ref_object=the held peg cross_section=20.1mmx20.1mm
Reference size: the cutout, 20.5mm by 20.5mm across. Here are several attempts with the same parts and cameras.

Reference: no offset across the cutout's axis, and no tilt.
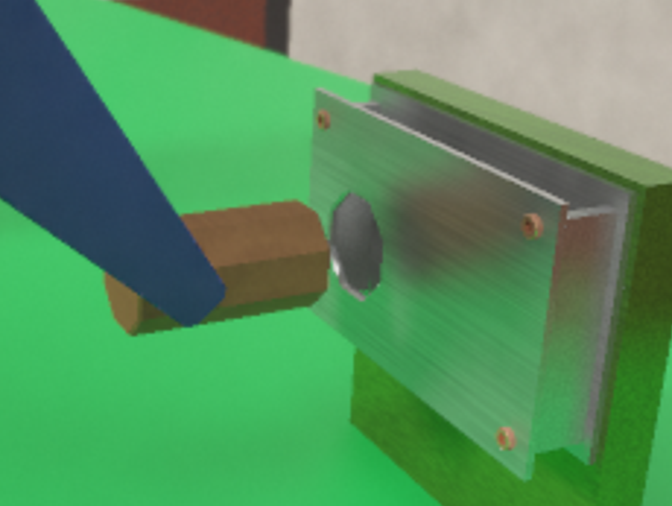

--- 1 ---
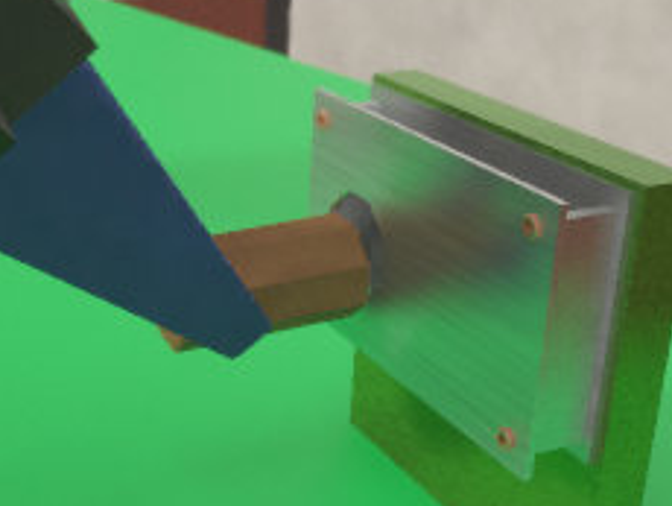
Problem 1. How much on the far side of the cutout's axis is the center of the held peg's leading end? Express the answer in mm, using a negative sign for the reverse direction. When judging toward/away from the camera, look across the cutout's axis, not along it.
2.0
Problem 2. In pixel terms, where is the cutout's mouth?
(354, 245)

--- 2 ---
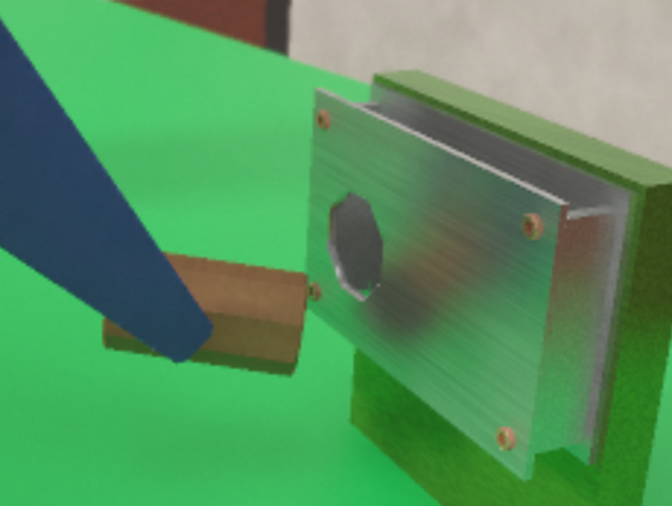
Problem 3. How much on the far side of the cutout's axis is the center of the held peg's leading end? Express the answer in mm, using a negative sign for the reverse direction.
7.5
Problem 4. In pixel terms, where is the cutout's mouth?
(354, 245)

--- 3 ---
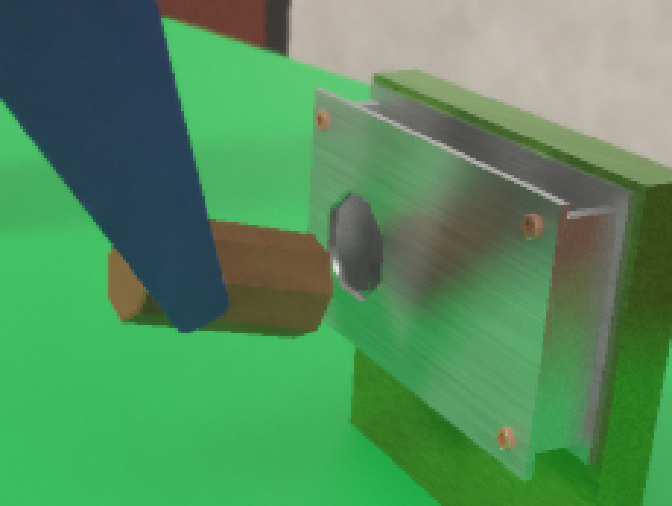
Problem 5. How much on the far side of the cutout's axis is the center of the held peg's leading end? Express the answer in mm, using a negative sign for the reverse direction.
2.9
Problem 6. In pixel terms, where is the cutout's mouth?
(354, 245)

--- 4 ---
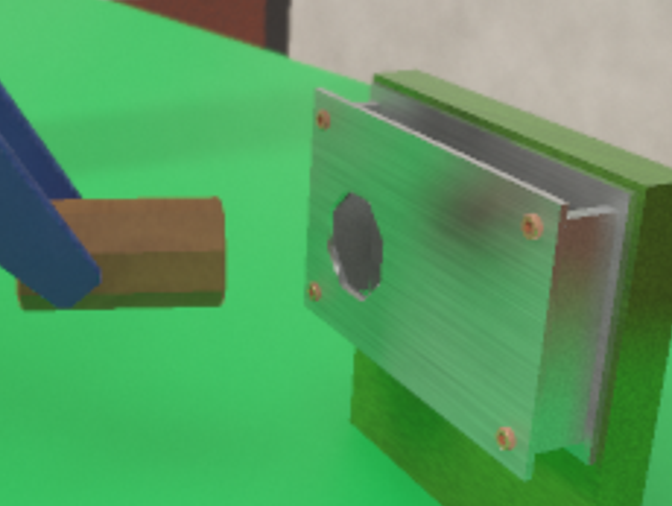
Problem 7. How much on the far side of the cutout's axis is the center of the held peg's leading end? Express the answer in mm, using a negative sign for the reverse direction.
2.1
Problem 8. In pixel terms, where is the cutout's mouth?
(354, 245)

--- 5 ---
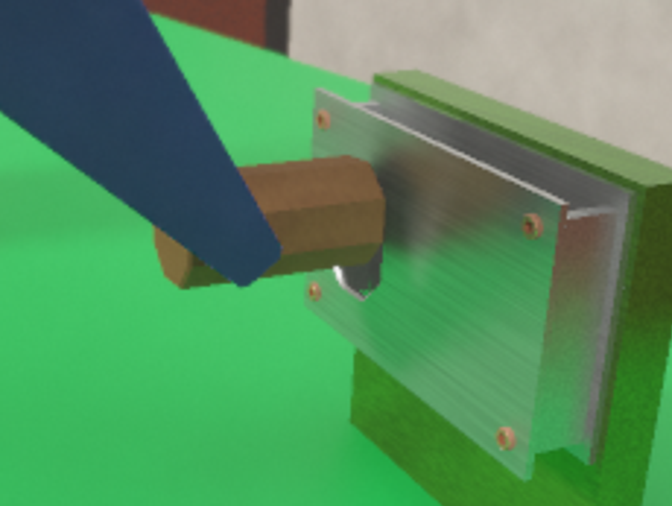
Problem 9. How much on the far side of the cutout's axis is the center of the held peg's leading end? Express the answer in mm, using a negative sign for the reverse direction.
-10.2
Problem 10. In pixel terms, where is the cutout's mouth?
(354, 245)
